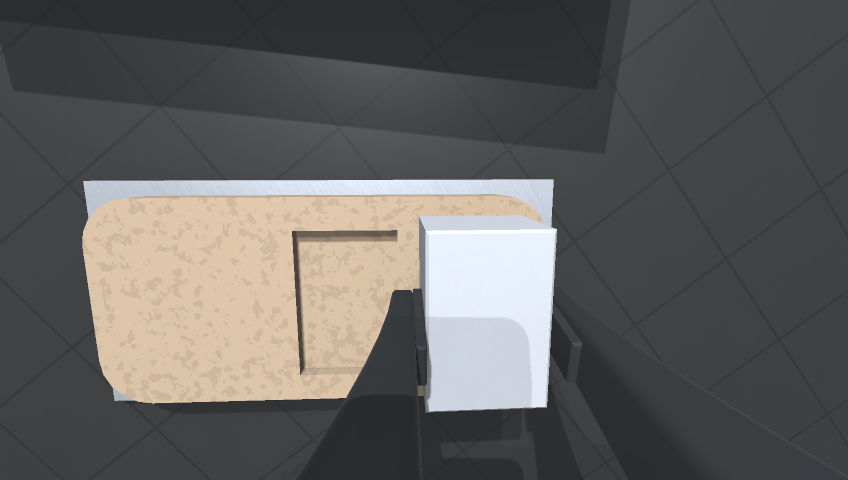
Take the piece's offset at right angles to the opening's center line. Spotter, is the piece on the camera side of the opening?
Yes

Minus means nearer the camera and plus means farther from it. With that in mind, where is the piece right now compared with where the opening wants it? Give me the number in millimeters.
-4 mm

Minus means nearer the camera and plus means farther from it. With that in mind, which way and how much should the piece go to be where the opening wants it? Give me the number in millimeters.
+4 mm

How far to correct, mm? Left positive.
33 mm
